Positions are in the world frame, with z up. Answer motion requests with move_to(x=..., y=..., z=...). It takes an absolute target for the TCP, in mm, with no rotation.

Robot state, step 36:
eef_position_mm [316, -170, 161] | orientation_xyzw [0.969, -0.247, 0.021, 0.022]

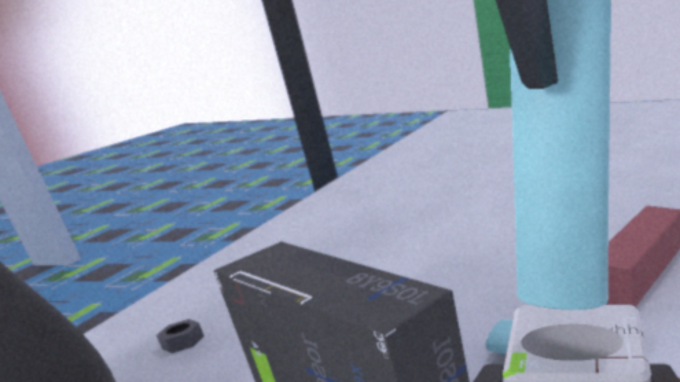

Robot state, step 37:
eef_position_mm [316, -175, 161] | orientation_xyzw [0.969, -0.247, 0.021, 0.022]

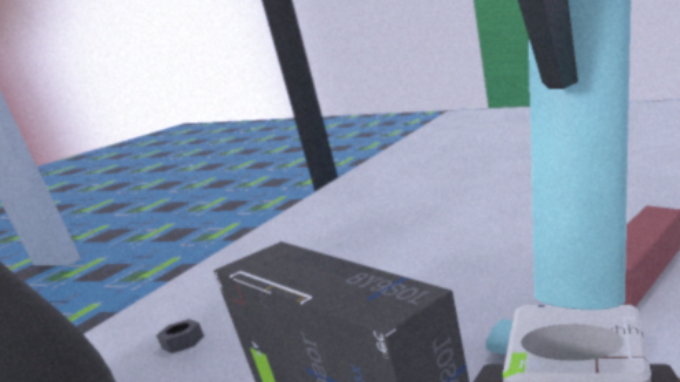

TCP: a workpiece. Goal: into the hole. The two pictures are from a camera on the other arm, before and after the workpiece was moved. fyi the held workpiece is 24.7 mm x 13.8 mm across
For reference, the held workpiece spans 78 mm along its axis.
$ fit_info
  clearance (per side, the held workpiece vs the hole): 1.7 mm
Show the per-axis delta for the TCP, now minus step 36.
[0, -5, 0]
